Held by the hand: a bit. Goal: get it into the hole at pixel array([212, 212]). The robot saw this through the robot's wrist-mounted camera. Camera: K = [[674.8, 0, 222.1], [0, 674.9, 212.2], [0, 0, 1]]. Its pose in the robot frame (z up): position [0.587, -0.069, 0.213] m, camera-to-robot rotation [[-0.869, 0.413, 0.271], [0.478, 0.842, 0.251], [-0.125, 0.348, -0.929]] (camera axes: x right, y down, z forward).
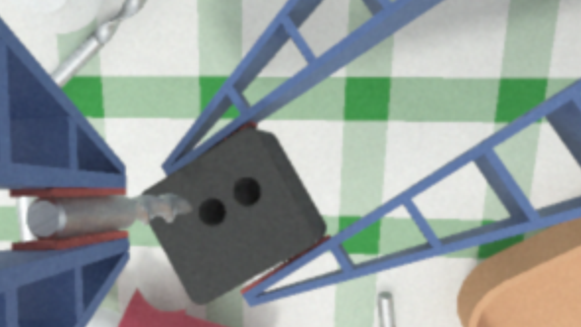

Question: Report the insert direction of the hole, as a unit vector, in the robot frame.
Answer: [0.00, 0.32, -0.95]

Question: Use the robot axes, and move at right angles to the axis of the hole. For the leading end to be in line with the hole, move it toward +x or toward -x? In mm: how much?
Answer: -x, 3.7 mm

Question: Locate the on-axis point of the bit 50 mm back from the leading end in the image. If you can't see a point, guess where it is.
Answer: (68, 216)

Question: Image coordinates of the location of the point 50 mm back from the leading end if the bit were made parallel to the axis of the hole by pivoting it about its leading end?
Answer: (55, 228)

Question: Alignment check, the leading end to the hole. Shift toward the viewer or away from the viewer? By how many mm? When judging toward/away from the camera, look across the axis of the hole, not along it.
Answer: Toward, 4.4 mm

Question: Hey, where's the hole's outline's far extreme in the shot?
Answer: (198, 214)

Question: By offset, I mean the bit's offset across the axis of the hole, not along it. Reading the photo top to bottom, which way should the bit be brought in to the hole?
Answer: Toward the bottom

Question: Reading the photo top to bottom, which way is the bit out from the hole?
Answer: Toward the top

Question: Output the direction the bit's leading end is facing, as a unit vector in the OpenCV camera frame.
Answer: [0.23, -0.03, 0.97]

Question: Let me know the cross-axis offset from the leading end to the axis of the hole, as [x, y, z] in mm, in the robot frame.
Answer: [-3.7, 3.0, 1.0]

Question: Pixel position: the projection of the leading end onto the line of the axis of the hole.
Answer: (202, 214)

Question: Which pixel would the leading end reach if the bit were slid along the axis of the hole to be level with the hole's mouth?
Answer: (190, 205)

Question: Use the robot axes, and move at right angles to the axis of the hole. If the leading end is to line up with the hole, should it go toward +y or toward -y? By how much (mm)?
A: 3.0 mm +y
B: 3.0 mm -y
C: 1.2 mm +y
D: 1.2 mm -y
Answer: A

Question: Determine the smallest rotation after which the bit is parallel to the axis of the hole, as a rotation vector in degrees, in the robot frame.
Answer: [-1, 3, 1]

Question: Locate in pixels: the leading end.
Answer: (180, 207)

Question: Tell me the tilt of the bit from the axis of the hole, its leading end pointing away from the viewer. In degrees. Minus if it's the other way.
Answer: +3

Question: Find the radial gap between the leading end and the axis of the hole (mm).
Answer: 4.9 mm
